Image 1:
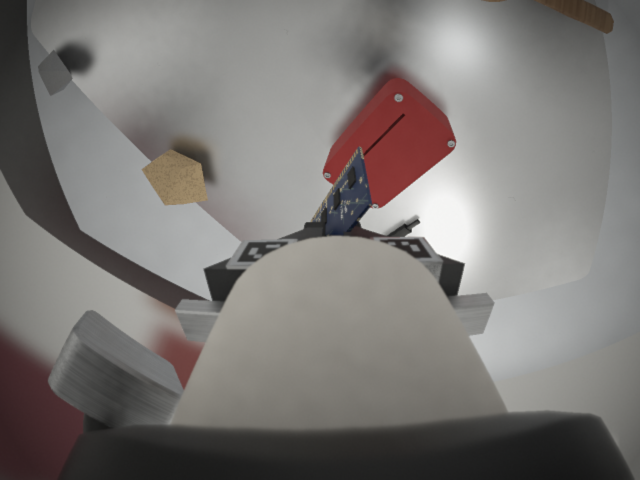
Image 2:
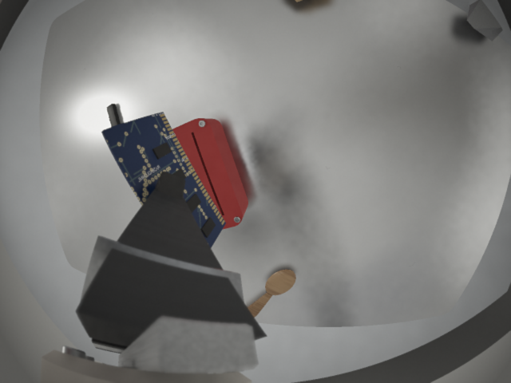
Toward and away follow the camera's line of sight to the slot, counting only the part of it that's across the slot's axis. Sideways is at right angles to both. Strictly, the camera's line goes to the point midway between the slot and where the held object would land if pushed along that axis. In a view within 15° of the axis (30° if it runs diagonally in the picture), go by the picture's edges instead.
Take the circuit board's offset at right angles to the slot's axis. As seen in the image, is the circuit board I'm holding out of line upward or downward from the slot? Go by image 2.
upward
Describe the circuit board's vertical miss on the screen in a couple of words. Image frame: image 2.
Too far up
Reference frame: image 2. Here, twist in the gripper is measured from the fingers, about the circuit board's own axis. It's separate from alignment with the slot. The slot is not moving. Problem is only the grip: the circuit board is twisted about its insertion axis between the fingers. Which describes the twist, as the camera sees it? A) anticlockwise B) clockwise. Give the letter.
B
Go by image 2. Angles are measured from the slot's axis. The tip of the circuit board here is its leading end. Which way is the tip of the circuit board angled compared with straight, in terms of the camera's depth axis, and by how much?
Toward the camera, 11°
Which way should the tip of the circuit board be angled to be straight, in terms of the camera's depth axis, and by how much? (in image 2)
Away from the camera, 11°
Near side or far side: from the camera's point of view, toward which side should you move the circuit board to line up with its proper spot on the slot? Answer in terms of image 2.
Far side
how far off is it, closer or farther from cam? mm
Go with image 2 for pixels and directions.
closer, 16.8 mm
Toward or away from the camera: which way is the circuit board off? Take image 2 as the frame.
Toward the camera
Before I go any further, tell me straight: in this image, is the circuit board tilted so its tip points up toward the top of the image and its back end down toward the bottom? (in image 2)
Yes
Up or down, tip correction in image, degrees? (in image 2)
Down 4°
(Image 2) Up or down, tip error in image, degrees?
Up 4°
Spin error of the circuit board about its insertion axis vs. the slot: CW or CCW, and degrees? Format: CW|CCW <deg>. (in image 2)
CCW 7
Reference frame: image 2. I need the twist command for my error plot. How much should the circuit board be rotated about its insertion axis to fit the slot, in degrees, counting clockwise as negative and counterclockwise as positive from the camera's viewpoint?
-7°
